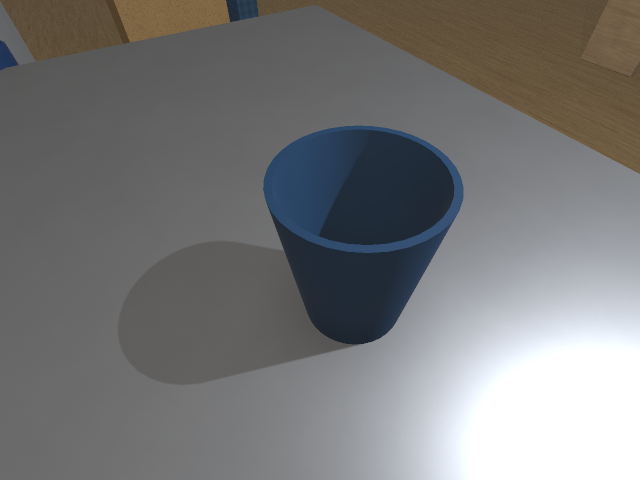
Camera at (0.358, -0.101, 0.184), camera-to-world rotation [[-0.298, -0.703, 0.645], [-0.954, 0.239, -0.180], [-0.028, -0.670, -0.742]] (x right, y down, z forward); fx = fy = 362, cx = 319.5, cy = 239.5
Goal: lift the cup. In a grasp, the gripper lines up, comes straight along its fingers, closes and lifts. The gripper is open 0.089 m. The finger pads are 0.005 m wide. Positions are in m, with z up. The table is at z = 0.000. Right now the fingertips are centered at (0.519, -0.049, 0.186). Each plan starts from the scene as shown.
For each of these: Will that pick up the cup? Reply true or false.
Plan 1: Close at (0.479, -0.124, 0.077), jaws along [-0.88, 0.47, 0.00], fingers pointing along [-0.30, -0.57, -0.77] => false
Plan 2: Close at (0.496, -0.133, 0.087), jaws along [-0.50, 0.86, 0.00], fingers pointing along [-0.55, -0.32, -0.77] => false
